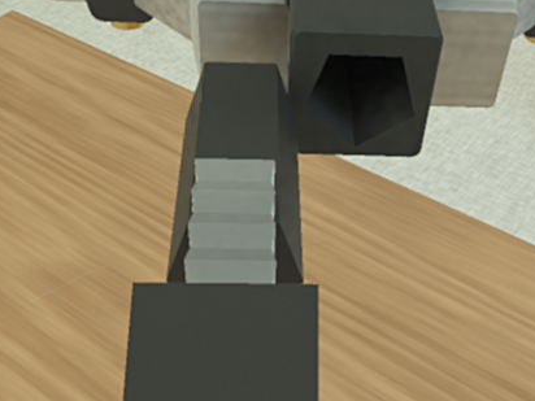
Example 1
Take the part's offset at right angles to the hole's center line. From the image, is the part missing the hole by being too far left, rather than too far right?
Yes
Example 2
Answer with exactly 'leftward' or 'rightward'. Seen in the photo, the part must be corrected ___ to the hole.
rightward
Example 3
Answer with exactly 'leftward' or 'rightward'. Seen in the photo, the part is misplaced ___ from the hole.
leftward
